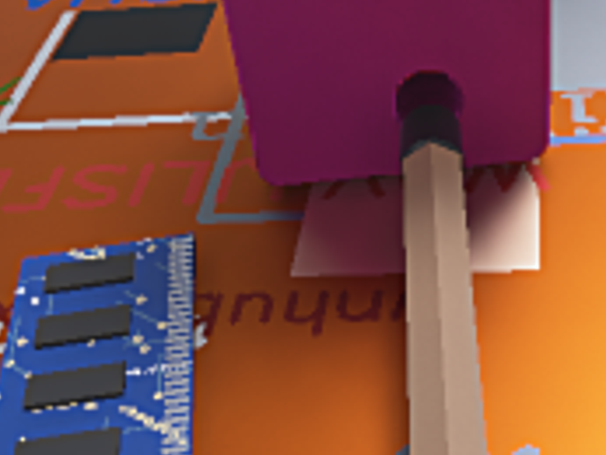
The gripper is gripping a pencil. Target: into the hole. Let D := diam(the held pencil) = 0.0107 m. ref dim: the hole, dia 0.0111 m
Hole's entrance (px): [427, 103]
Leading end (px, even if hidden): [430, 129]
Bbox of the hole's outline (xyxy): [395, 73, 460, 133]
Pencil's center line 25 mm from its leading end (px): [434, 211]
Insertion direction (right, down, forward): [-0.01, -0.72, 0.69]
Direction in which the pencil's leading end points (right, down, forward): [0.01, -0.72, 0.69]
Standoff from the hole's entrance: 0.2 mm
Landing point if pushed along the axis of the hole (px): [430, 128]
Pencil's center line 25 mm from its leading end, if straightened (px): [438, 212]
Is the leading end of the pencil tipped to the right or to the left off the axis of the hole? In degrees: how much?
1 degree right
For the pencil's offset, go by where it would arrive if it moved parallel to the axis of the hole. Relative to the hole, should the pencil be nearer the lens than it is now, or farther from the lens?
Nearer
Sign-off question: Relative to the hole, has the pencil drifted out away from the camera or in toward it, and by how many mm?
Out away from the camera, 4.8 mm
